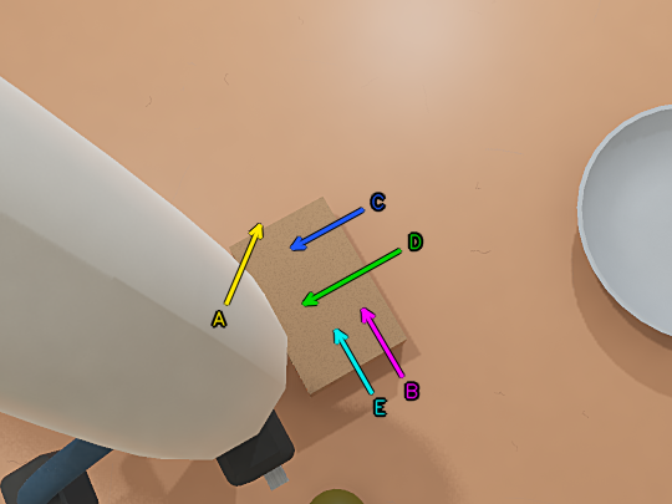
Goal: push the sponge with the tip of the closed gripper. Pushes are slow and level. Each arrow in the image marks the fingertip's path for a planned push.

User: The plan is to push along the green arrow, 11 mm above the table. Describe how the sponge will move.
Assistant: It slides along with almost no turn.
